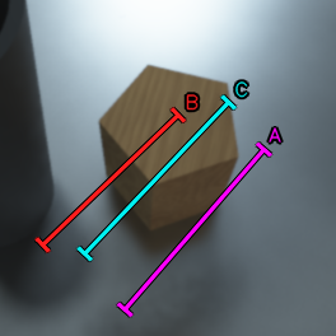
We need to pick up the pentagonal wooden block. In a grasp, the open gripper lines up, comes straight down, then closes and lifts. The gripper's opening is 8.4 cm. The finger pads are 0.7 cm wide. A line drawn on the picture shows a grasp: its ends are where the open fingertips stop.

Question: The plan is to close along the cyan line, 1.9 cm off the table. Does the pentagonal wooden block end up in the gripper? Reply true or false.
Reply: true
